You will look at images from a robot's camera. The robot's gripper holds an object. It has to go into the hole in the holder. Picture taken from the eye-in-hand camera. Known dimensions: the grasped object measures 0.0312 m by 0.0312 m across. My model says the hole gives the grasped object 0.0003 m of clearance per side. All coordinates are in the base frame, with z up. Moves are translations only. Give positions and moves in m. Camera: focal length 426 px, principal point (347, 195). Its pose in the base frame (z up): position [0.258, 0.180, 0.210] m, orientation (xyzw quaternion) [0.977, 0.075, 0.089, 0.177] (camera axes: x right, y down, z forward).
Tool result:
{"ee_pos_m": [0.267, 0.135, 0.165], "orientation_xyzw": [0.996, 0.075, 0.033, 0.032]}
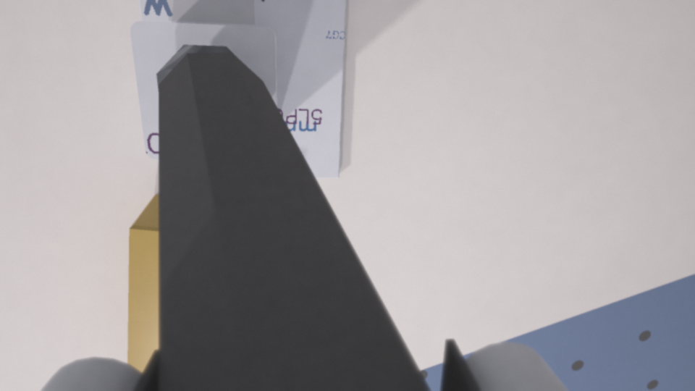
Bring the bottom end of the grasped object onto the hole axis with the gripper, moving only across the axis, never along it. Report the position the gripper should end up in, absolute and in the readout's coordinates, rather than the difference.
[0.264, 0.136, 0.165]

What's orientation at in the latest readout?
[0.996, 0.075, 0.033, 0.032]

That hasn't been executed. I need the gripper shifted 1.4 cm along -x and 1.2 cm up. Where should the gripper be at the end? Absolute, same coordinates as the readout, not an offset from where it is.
[0.253, 0.135, 0.177]
